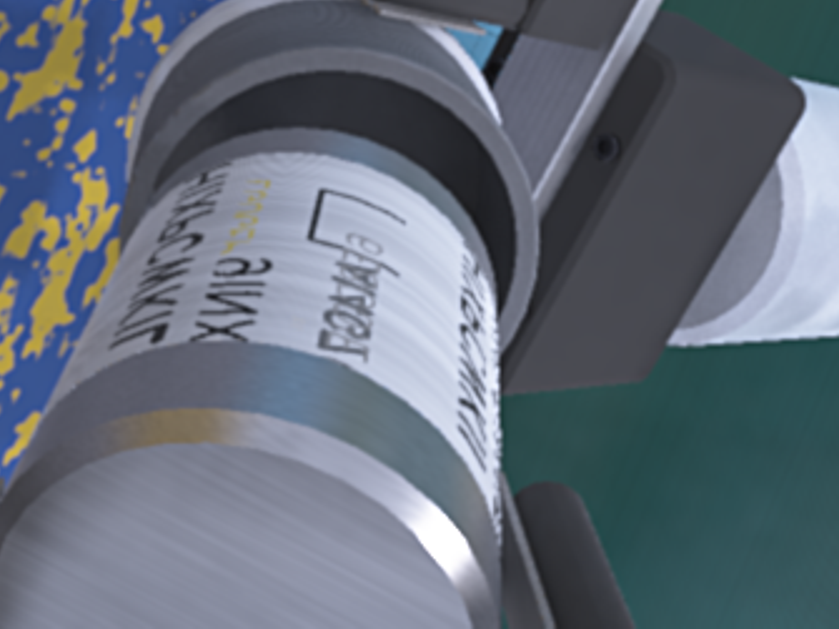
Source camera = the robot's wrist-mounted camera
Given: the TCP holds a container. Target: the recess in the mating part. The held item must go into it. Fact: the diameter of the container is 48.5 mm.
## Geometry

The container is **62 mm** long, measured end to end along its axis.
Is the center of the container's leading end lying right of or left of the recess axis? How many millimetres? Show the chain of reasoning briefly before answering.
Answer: Leading end at (309, 289), recess at (328, 251)
Gap along the axis ≈ 5.1 mm
Pushed straight in, it lands at (307, 273)
Its miss has a component of 23.4 px left
Scale that way ≈ 7.36 px/mm
Offset = 23.4 / 7.36 = 3.2 mm
So: left, 3.2 mm

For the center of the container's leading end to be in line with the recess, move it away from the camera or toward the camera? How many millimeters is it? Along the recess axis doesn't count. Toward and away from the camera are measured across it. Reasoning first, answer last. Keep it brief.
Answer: Leading end at (309, 289), recess at (328, 251)
Gap along the axis ≈ 5.1 mm
Pushed straight in, it lands at (307, 273)
Its miss has a component of 18.9 px away from the camera
Scale that way ≈ 6.85 px/mm
Offset = 18.9 / 6.85 = 2.8 mm
So: toward, 2.8 mm

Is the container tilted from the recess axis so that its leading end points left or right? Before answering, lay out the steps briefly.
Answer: Leading end at (309, 289)
50 mm back along its center line: (249, 553)
If it were straight, that would be at (334, 510)
The difference has a component of 91.7 px left
At about 10.29 px/mm, that's 91.7 / 10.29 = 8.9 mm
Its back end leans asin(8.9 / 50) = 10° that way, so its leading end points right
So: right

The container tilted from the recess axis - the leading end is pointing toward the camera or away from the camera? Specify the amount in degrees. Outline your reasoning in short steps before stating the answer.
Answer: Leading end at (309, 289)
50 mm back along its center line: (249, 553)
If it were straight, that would be at (334, 510)
The difference has a component of 38.5 px away from the camera
At about 9.11 px/mm, that's 38.5 / 9.11 = 4.2 mm
Its back end leans asin(4.2 / 50) = 5° that way, so its leading end points toward the camera
So: toward, 5°

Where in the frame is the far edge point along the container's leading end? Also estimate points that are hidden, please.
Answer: (331, 430)

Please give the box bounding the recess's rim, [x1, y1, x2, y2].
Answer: [140, 70, 515, 421]

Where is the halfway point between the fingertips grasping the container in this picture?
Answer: (250, 522)

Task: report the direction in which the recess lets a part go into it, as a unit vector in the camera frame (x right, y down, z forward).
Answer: [0.00, -0.24, 0.97]

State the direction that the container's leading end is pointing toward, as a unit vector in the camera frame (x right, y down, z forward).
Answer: [0.16, -0.34, 0.93]
